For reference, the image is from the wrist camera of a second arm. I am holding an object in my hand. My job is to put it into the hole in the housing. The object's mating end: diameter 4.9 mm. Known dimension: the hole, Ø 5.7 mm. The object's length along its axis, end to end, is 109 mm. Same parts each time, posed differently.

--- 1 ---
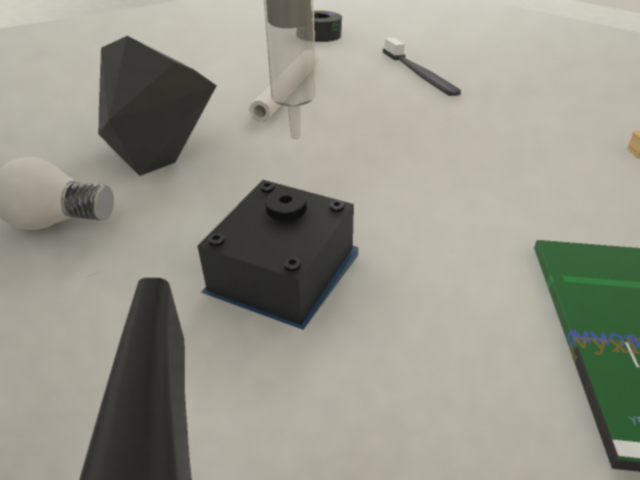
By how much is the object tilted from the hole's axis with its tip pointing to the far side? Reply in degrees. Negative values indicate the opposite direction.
+4
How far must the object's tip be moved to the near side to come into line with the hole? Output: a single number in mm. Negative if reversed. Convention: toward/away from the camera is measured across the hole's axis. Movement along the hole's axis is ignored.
+4.2
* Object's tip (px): [295, 136]
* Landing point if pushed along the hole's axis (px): [298, 192]

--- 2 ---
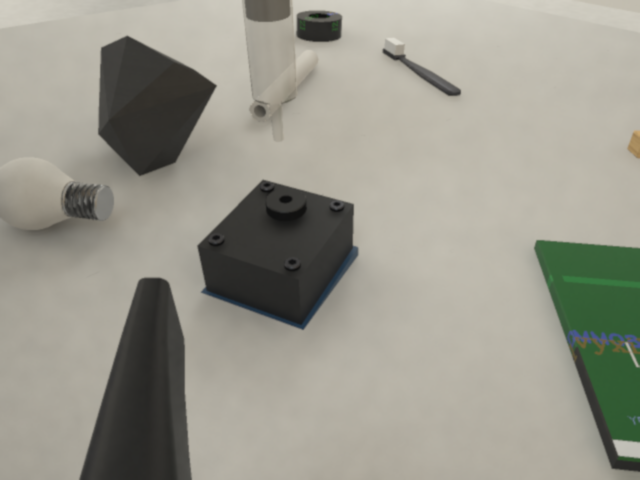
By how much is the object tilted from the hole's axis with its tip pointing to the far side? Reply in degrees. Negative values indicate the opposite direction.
-1
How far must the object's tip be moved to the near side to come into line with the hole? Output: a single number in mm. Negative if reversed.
-0.3
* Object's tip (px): [278, 139]
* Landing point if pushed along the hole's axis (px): [282, 199]

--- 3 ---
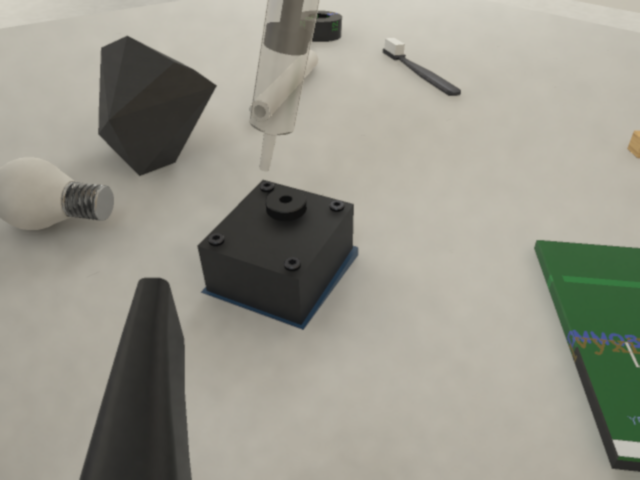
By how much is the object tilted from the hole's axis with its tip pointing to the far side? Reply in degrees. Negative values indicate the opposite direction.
-4
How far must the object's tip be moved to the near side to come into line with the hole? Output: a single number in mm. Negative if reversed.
-8.1
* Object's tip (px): [264, 168]
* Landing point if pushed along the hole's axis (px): [268, 212]

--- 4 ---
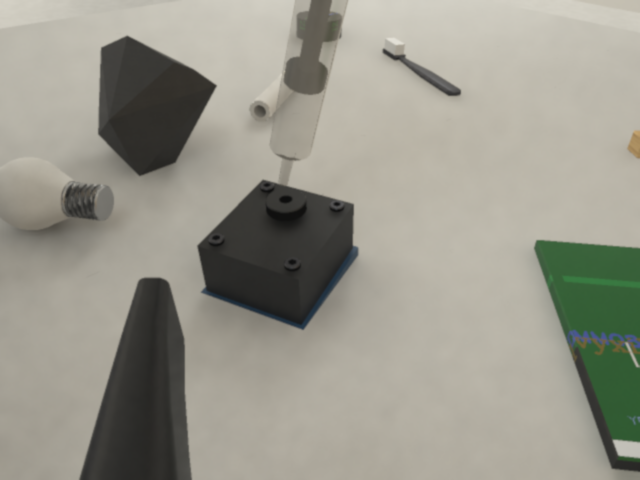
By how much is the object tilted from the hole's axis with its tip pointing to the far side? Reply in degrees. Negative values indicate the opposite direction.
+7
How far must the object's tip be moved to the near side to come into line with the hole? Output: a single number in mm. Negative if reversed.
+1.0
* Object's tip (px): [282, 183]
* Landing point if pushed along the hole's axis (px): [284, 198]

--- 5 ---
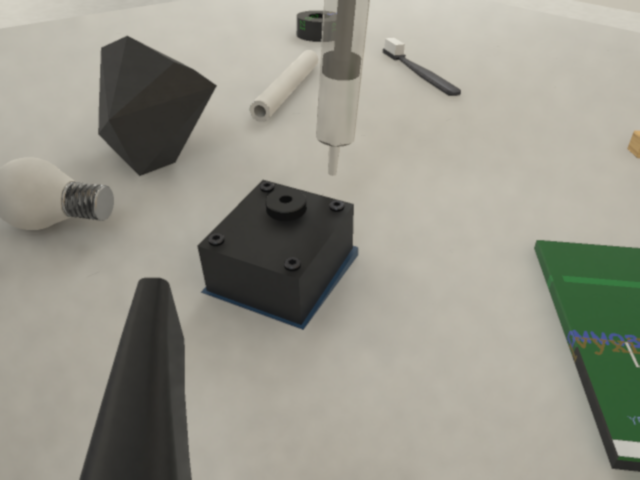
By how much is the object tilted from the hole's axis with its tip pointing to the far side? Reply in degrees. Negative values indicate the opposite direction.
0
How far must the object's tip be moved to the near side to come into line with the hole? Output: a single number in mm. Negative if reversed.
+18.0
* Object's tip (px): [332, 173]
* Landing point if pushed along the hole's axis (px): [332, 173]
